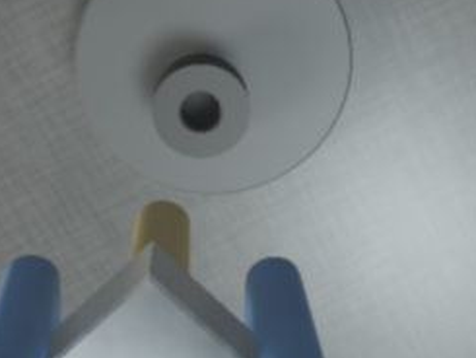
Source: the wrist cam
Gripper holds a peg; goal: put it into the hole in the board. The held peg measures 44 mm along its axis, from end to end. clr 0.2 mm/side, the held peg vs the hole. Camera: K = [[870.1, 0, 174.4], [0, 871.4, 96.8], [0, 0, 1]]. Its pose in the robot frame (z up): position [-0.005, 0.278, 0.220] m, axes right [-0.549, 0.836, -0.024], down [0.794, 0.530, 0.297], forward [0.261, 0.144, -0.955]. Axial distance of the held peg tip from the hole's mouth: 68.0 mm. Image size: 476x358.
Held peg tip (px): (163, 225)
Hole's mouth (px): (201, 112)
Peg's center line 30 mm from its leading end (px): (155, 322)
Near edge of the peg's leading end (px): (163, 200)
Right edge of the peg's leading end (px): (190, 226)
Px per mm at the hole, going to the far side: 3.9
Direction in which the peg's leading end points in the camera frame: [0.02, -0.30, 0.95]
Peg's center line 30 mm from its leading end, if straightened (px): (155, 322)
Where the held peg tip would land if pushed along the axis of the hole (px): (173, 103)
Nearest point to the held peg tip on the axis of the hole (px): (203, 237)

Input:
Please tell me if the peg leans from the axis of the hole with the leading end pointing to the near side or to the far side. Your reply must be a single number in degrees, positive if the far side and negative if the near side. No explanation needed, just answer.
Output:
0

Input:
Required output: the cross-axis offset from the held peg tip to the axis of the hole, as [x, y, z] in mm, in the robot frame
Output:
[-2.0, 6.8, 0.0]

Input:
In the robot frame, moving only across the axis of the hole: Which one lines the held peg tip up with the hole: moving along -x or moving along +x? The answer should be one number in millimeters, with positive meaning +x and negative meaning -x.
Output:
-2

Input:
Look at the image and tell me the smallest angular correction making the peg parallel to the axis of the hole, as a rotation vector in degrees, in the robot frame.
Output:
[0, 0, 0]

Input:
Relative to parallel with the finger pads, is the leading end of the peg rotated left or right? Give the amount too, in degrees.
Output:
Right, 2°

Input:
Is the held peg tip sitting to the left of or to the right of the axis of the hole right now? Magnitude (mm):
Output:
Left, 7 mm

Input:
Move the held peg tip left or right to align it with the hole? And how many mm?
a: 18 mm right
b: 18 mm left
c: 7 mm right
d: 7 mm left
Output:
c

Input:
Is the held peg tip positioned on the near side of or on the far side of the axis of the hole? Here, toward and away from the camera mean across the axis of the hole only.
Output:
Near side
